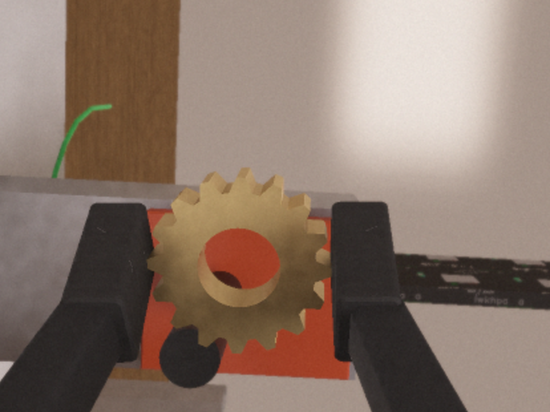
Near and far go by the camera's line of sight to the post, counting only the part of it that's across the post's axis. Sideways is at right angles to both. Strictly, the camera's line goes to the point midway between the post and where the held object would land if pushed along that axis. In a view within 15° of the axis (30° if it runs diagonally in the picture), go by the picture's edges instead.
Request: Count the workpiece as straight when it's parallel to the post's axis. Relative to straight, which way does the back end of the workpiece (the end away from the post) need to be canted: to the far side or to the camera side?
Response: Camera side
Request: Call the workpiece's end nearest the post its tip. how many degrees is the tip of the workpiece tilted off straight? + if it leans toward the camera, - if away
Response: +7°
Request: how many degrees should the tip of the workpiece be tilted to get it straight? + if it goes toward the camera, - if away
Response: -7°
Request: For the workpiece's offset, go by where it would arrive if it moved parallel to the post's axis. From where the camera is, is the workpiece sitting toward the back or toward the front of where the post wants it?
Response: front
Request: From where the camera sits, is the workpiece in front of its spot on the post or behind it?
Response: in front
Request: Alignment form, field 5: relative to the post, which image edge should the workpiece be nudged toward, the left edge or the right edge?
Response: Left edge
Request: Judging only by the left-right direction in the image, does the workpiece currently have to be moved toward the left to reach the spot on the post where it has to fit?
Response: Yes
